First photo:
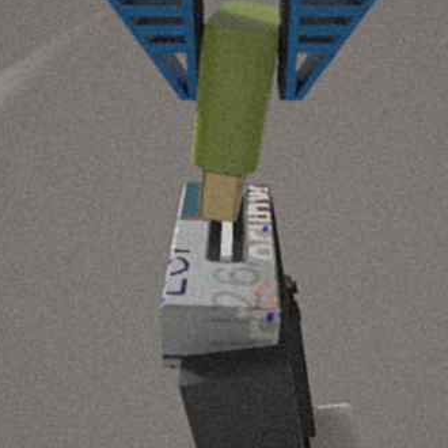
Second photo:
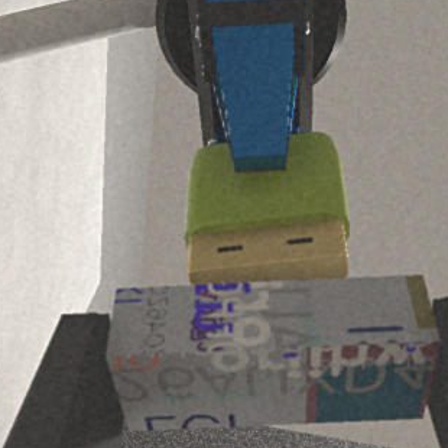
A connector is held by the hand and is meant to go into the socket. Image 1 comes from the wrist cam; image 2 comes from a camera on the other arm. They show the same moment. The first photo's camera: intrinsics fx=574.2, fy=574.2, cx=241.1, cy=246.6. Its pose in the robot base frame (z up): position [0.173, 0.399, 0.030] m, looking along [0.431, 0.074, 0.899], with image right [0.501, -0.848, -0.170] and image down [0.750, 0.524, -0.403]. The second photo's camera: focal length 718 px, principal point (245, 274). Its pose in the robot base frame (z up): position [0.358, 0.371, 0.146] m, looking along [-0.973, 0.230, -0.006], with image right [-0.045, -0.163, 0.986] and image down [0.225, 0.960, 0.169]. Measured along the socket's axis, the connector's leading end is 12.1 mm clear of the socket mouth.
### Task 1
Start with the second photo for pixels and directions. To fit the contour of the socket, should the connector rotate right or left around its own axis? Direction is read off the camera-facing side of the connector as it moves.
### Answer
Right
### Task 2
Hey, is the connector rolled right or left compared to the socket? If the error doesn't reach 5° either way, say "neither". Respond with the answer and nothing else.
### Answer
Left
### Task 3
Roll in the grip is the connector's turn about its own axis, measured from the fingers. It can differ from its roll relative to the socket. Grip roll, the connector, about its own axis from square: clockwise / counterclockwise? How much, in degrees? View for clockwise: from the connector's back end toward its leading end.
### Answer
Clockwise, 6.2°
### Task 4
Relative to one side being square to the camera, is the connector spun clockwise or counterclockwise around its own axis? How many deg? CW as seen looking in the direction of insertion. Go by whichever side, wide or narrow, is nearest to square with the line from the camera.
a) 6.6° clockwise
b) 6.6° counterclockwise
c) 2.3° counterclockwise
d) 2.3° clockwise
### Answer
a
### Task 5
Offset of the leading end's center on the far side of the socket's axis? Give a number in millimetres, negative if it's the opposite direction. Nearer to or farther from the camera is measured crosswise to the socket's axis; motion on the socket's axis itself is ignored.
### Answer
0.3
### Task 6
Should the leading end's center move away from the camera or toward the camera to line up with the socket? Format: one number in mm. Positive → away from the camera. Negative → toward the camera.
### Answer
-0.3
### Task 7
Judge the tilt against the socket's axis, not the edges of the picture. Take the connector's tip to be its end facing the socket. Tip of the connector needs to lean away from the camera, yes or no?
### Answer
No
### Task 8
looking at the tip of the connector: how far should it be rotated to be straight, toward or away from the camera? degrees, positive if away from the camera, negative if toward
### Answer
-4.7°
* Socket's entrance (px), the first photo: (227, 223)
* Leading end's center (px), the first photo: (226, 186)
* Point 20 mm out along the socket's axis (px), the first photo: (230, 144)
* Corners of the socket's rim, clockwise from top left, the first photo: (213, 191), (244, 193), (245, 262), (206, 261)
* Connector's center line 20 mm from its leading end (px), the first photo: (237, 97)
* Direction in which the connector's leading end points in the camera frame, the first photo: [-0.13, 0.85, 0.51]
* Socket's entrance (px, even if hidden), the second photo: (295, 317)
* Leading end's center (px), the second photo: (268, 275)
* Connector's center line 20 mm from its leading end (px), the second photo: (265, 205)
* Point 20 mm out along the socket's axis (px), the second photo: (289, 245)
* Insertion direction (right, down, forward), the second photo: [0.02, 0.71, -0.70]
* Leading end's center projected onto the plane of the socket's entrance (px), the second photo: (270, 320)
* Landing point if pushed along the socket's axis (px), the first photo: (225, 233)
